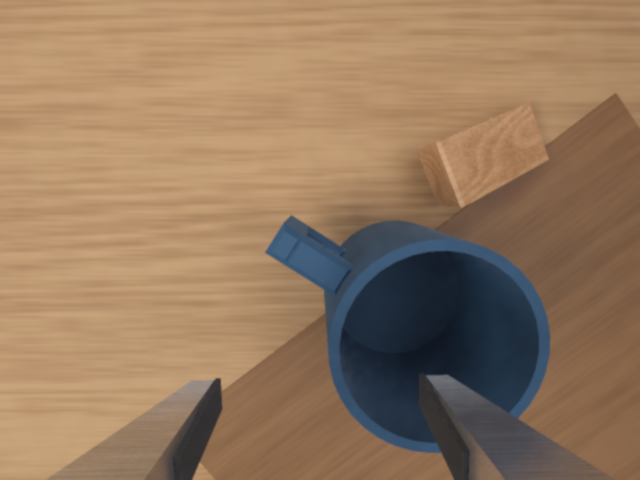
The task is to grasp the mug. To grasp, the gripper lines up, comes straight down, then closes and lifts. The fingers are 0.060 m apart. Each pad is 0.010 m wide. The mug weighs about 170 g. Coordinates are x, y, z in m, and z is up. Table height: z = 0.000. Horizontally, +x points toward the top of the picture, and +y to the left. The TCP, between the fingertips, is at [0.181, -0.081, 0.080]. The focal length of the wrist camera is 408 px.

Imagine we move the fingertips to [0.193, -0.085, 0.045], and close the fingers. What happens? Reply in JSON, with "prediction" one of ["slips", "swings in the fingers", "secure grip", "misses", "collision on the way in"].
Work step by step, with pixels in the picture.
Open fingertips: [253, 319] and [408, 316]
Their height above the table: 0.045 m
Way in: clear.
The fingers overlap it by 0.032 m from their tips.
Width at the pads: 0.003 m
Once gripped, the pads press on it head-on.
Weight: about 170 g
Center of mass: [395, 301], 0.028 m horizontally from the middle of where it's gripped
The pads can hold that.
Answer: {"prediction": "secure grip"}
